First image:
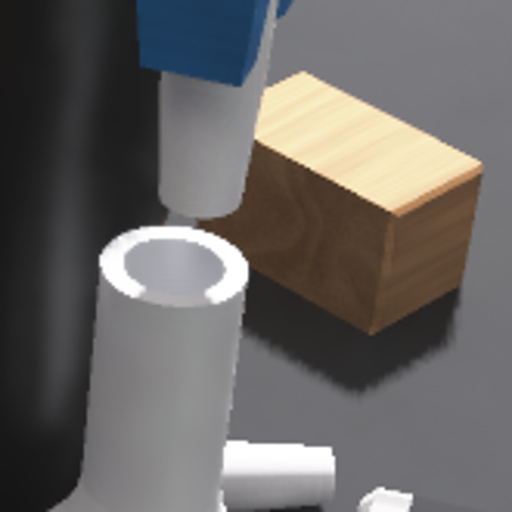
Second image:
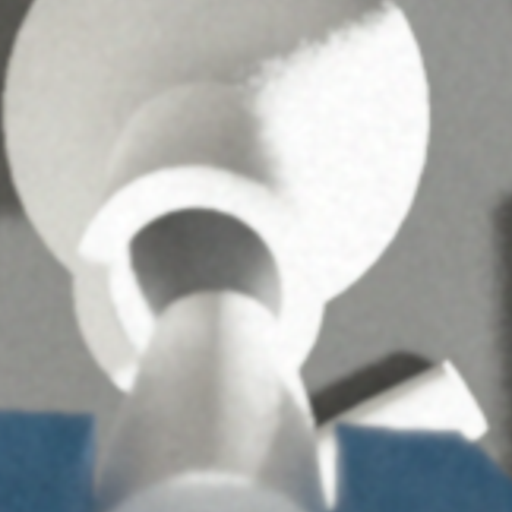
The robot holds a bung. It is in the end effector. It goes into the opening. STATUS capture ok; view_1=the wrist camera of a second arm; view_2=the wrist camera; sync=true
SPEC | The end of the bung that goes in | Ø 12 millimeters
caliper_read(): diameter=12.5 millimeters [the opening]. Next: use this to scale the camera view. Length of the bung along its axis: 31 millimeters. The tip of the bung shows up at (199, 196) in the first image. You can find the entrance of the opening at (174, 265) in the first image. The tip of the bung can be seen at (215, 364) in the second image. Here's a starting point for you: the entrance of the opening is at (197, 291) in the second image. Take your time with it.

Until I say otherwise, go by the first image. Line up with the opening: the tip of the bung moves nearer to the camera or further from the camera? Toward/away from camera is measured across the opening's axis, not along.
Nearer
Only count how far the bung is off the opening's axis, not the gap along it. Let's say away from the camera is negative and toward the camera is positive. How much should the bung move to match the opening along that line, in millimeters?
+1.1 mm
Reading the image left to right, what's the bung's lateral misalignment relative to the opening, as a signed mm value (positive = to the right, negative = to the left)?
+2.1 mm
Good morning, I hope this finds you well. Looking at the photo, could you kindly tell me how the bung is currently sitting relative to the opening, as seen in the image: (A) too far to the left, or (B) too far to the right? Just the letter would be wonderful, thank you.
B
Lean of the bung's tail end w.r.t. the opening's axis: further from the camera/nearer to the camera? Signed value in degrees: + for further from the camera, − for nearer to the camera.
0.6
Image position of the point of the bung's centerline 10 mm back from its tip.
(208, 122)
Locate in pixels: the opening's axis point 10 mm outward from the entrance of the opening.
(181, 194)
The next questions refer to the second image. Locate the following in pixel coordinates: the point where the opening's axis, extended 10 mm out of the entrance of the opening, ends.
(192, 340)
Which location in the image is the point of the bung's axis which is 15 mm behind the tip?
(213, 461)
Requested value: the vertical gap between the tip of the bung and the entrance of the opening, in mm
9.2
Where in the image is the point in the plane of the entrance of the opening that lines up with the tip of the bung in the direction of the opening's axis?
(218, 317)
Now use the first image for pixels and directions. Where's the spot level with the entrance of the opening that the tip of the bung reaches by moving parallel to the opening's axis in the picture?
(192, 262)
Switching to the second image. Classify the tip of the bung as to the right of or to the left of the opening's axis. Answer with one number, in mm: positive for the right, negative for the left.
1.6
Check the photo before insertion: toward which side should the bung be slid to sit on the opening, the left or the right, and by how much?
The left, 1.6 mm
